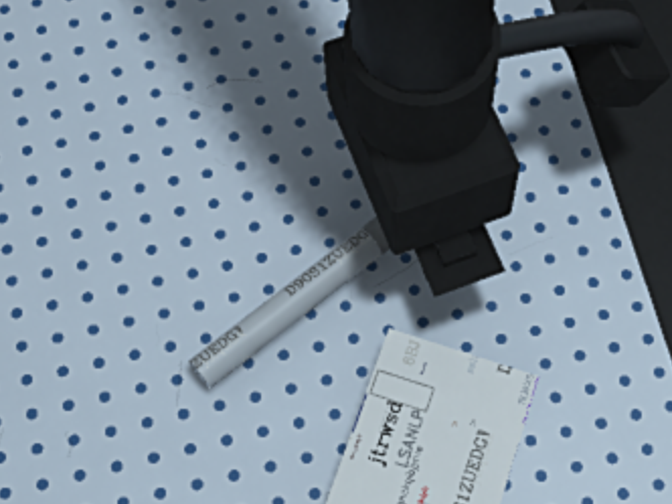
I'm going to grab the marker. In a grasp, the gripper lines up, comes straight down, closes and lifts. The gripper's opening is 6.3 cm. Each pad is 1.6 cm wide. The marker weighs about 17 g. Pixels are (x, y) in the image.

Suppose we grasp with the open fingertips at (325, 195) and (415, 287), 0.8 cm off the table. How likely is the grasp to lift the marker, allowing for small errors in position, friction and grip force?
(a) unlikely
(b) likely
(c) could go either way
b
